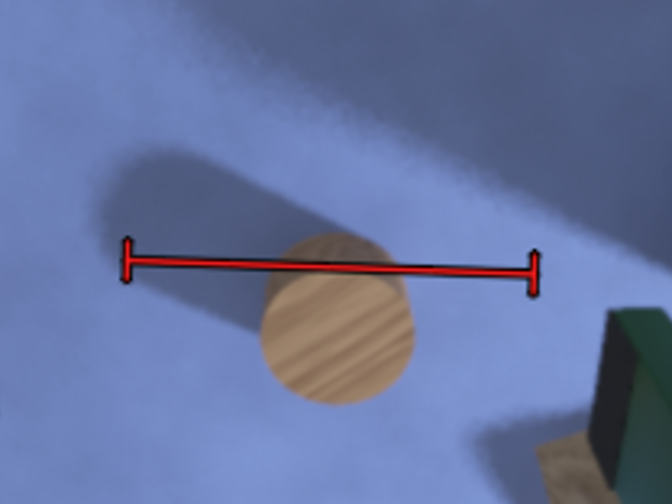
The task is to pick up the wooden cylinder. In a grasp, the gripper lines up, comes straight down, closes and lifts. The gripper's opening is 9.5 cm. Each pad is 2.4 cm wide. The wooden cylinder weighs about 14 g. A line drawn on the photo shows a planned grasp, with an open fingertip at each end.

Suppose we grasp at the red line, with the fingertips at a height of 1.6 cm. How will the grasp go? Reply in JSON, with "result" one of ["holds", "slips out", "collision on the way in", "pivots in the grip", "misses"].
{"result": "holds"}
